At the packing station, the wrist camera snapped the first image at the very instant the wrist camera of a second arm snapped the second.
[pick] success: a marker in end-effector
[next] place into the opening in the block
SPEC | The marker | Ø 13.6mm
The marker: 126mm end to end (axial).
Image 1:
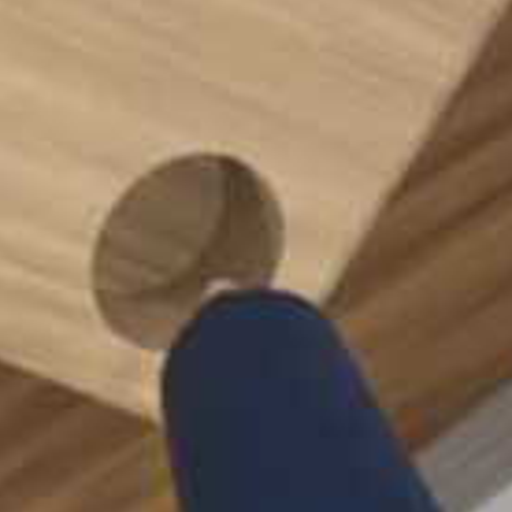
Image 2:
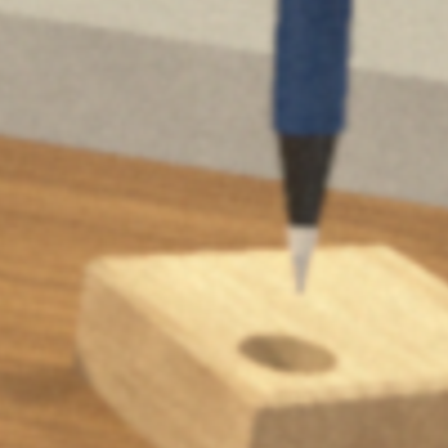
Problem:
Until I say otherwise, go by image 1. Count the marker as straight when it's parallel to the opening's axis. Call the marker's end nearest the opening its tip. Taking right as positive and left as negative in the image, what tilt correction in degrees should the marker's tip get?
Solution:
-9.8°

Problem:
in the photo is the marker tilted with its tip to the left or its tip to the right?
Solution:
right
